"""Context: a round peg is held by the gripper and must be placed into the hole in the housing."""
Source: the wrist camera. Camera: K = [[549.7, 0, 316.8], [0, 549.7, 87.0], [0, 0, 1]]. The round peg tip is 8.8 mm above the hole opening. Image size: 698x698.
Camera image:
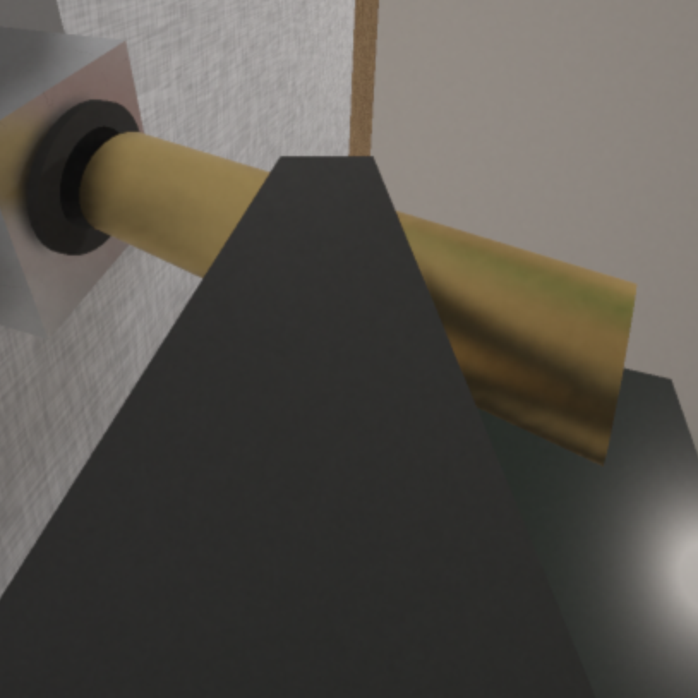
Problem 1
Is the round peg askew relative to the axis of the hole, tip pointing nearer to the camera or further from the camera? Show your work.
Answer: If it were straight, the round peg would be seen about 57° from end-on
It's seen about 43° from end-on
Its back end leans 57 - 43 = 14° nearer to the camera, so its tip points further from the camera
Answer: further
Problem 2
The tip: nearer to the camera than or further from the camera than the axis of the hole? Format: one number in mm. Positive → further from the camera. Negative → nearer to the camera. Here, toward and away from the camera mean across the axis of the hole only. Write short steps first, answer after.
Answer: Tip at (125, 181), hole at (97, 177)
Gap along the axis ≈ 8.8 mm
Pushed straight in, it lands at (95, 176)
Its miss has a component of 1.5 px nearer to the camera
Scale that way ≈ 2.42 px/mm
Offset = 1.5 / 2.42 = 0.6 mm
Answer: -0.6
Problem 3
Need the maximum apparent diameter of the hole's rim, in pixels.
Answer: 106
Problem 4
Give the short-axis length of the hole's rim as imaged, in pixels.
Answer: 63
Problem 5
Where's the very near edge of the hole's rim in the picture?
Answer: (63, 170)
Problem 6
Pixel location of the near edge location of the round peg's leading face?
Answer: (84, 172)
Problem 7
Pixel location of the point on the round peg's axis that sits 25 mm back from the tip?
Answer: (197, 209)
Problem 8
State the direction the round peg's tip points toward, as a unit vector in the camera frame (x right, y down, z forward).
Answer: [-0.84, -0.16, 0.52]
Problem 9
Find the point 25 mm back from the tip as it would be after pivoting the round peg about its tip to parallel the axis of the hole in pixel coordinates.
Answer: (214, 199)
